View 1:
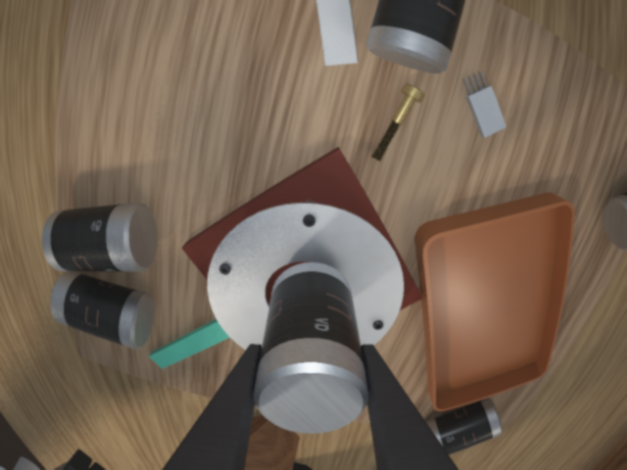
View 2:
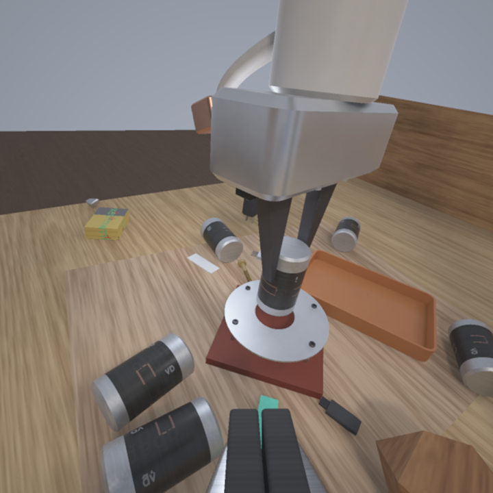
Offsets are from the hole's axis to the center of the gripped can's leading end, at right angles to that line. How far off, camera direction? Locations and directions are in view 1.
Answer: 5 mm too close to the camera.

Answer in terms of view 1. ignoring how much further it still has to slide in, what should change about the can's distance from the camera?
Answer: make it farther

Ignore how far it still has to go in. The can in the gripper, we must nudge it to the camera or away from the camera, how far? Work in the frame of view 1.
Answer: Away from the camera, 5 mm.

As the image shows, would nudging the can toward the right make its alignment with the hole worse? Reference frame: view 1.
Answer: Yes
